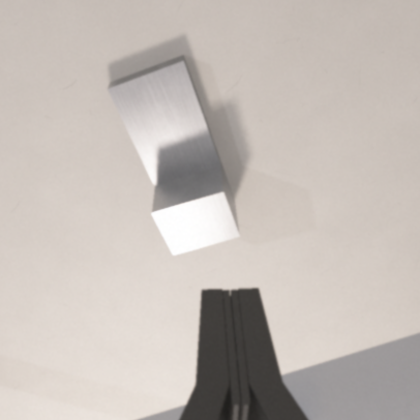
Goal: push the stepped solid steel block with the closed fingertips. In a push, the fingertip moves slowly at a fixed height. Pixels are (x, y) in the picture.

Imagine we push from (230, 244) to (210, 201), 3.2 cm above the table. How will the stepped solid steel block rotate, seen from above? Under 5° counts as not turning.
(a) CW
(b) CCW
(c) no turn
b
